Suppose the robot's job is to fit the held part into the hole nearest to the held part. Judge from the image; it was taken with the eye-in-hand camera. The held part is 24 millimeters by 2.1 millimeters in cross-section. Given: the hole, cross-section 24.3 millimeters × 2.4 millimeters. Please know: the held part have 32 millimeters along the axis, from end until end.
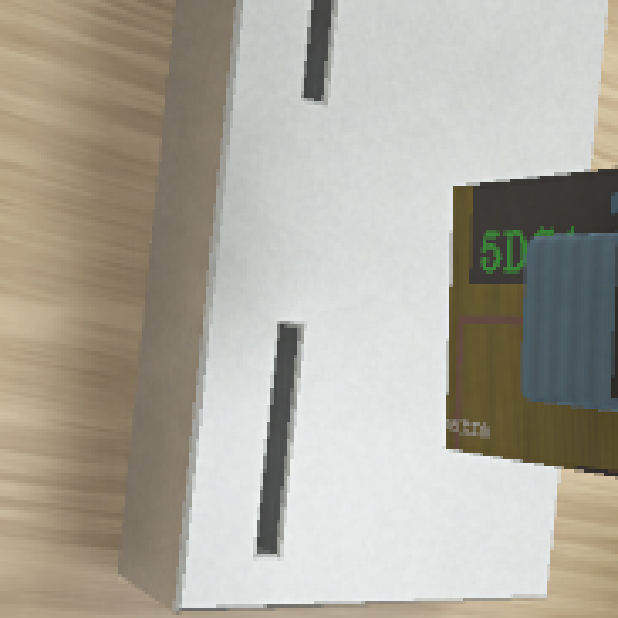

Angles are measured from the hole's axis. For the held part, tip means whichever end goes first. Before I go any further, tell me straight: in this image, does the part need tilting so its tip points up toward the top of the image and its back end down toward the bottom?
Yes
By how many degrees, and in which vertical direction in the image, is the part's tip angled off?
3° down
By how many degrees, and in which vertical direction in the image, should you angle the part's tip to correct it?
3° up
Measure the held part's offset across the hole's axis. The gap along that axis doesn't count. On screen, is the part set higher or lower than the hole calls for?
higher
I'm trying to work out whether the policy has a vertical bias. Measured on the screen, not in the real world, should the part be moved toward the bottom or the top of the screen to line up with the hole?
Bottom
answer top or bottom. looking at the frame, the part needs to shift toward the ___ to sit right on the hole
bottom
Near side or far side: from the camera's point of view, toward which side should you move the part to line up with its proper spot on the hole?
Near side
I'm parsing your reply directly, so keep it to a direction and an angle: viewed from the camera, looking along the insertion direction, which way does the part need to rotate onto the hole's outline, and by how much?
clockwise 3°
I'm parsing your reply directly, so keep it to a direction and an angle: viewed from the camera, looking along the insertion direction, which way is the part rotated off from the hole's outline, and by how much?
counterclockwise 3°
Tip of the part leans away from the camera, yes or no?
No
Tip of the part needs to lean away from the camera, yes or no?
Yes
